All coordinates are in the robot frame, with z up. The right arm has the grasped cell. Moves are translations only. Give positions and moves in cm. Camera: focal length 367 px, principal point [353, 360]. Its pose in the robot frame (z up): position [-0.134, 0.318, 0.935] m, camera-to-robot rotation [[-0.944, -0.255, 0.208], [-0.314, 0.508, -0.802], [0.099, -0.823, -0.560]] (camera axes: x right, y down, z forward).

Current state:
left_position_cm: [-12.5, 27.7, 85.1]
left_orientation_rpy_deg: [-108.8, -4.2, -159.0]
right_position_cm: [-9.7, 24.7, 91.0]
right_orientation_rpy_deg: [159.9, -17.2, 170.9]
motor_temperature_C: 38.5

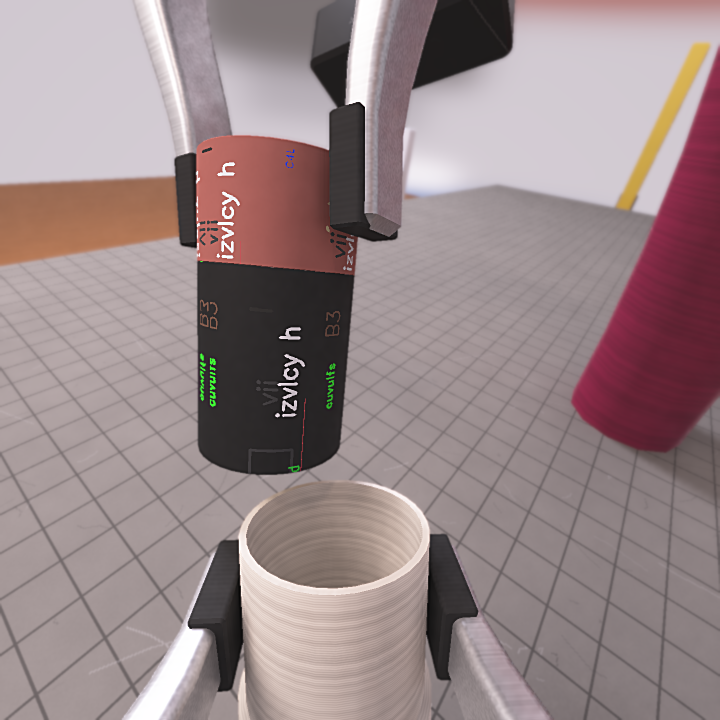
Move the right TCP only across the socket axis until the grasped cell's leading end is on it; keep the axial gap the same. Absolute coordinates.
[-11.6, 25.7, 91.9]
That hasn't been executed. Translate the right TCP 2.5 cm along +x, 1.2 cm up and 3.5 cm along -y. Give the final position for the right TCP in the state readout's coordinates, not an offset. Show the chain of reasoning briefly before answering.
Now at [-9.7, 24.7, 91.0]
Move by [2.5, -3.5, 1.2]
x: -9.7 + 2.5 = -7.2
y: 24.7 - 3.5 = 21.2
z: 91.0 + 1.2 = 92.2
=> [-7.2, 21.2, 92.2]
